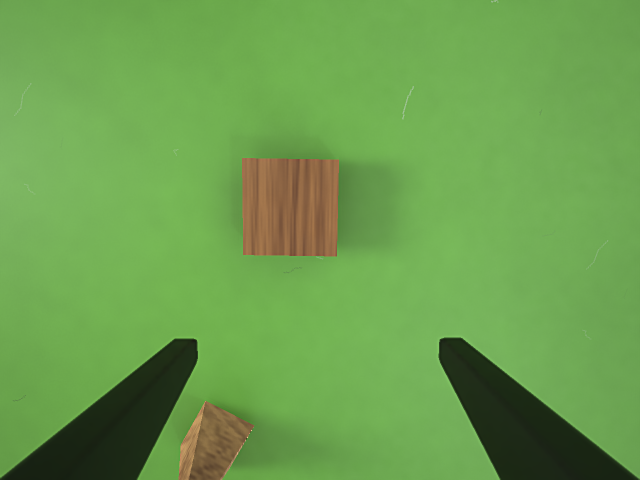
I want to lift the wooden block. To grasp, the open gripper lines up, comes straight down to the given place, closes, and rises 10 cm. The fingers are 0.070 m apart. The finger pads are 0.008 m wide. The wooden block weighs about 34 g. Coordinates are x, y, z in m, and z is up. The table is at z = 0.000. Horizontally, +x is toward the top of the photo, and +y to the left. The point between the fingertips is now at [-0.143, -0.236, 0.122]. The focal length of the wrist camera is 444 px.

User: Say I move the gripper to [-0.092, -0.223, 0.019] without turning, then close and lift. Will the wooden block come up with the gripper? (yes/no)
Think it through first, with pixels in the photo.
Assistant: Open fingertips: [223, 169] and [363, 169]
Their height above the table: 0.019 m
Way in: clear.
The fingers overlap it by 0.006 m from their tips.
Width at the pads: 0.046 m
Once gripped, the pads press on it head-on.
Weight: about 34 g
Center of mass: [291, 205], 0.019 m horizontally from the middle of where it's gripped
The pads can hold that.
Answer: yes

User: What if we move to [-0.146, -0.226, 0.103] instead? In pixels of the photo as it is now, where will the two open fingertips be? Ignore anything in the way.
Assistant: [185, 333] and [395, 332]

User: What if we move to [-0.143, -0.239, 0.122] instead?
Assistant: [208, 349] and [449, 349]

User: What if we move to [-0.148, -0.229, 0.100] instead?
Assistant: [195, 335] and [401, 334]
